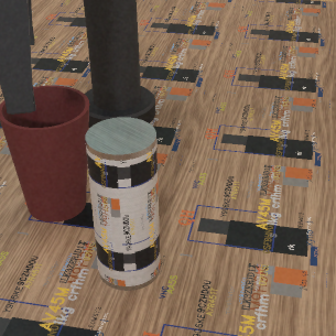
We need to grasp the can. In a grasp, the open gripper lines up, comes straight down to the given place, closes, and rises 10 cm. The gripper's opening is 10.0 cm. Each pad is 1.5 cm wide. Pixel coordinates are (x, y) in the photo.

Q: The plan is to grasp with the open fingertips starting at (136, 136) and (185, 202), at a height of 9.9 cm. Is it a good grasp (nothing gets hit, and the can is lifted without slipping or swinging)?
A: No.
